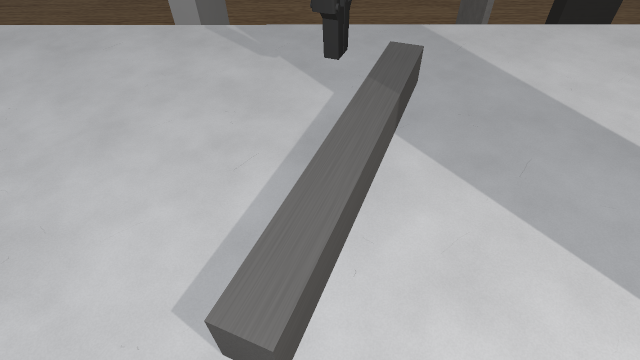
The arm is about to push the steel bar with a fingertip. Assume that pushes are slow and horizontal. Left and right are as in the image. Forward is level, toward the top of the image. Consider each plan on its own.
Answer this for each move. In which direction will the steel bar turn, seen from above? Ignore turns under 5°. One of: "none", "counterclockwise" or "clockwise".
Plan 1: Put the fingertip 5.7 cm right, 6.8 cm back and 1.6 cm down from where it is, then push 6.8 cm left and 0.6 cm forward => counterclockwise
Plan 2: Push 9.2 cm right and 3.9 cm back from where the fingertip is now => clockwise
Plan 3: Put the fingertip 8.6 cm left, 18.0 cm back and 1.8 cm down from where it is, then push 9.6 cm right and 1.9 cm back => counterclockwise
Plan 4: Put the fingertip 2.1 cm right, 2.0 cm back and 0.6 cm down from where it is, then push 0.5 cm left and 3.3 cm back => none
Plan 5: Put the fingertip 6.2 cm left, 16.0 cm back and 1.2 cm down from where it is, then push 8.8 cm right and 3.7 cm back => counterclockwise
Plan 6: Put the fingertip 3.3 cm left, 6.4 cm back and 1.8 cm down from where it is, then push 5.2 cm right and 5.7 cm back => none
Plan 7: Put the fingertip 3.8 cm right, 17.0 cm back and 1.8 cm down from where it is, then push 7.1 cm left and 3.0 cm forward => clockwise
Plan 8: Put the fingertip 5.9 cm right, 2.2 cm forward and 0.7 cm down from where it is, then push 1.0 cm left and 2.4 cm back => none
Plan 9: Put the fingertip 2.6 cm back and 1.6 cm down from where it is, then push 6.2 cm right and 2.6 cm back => clockwise
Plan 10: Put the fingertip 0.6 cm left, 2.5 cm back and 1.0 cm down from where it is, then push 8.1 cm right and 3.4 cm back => clockwise
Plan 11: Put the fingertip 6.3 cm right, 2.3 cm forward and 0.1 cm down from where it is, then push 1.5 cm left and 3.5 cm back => none
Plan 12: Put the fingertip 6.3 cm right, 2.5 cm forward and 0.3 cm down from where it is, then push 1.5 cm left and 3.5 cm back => none
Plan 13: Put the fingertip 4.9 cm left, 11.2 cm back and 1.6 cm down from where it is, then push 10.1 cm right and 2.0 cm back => counterclockwise
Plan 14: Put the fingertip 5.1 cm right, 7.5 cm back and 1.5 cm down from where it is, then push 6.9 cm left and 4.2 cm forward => counterclockwise
